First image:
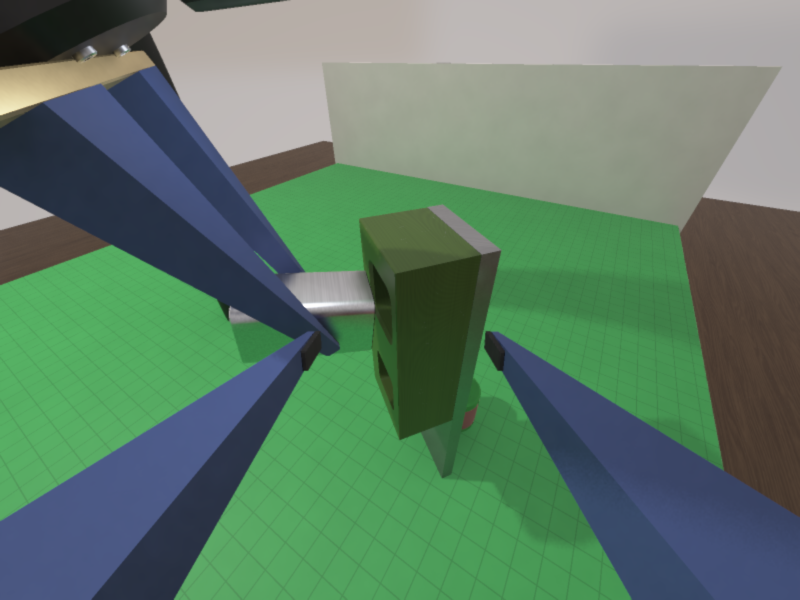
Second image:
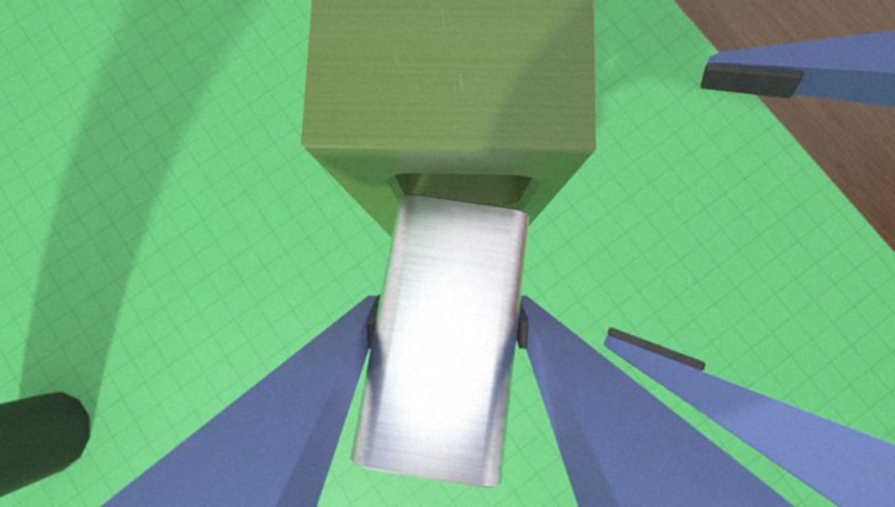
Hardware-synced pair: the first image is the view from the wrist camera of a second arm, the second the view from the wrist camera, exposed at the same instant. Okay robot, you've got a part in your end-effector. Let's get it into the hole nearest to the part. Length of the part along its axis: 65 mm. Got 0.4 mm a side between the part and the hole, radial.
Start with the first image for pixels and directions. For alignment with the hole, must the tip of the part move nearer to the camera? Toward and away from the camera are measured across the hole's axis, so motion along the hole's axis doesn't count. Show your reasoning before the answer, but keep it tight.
The first image: tip at x=368, y=309, hole at x=380, y=302
The second image: tip at x=461, y=222, hole at x=462, y=195
Let g be the gap along the axis, d the offset away from the first image's camera, and s the offset downward in the first image
s ≈ 2.6 mm
In the first image it looks 7.6 mm out along the axis: 0.98 g + 0.21 d = 7.6
In the second image it looks -0.1 mm across the axis (right is positive): -0.76 d + 0.65 s = -0.1
Solving: g = 7.3 mm, d = 2.4 mm
=> yes
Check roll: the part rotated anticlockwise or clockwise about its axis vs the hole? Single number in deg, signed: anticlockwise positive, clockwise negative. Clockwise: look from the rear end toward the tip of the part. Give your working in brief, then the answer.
Across its tip, its midline runs from x=366, y=331 to x=370, y=285
Matched to the hole, that would run from x=366, y=332 to x=369, y=284
So it's rolled about 2° clockwise
=> -2
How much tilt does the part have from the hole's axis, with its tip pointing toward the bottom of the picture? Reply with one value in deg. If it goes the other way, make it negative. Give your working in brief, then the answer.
Tip at x=368, y=309
50 mm back along its center line: x=273, y=316
If it were straight, that would be at x=276, y=332
The difference has a component of 16.4 px toward the top of the picture
At about 1.91 px/mm, that's 16.4 / 1.91 = 8.6 mm
Its rear end leans asin(8.6 / 50) = 10° that way, so its tip points toward the bottom of the picture
=> 10
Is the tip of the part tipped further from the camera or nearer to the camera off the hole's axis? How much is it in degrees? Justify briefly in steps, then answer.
If it were straight, the part would be seen about 81° from end-on
It's seen about 81° from end-on
Its rear end leans 81 - 81 = 0°
=> 0 degrees
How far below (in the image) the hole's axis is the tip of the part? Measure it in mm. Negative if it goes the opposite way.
2.6
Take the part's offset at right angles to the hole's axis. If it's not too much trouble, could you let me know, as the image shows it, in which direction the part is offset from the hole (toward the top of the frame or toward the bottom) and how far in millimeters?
Toward the bottom of the frame, 2.6 mm
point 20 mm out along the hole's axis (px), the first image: x=345, y=310
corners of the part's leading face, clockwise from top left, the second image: x=398, y=191, x=531, y=210, x=510, y=246, x=409, y=231
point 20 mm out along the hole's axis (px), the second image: x=460, y=264
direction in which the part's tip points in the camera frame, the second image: [0.15, -0.96, 0.25]
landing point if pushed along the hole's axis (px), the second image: x=462, y=198
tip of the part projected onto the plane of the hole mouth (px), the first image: x=380, y=306
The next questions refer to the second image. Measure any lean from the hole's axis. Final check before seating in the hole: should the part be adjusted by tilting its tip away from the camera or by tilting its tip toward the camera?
It should be adjusted by tilting its tip 7° toward the camera.
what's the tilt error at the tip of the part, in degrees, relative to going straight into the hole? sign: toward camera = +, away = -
-7°
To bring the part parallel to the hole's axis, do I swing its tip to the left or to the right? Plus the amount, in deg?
left, 7 degrees
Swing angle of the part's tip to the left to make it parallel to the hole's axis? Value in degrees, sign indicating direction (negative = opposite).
7
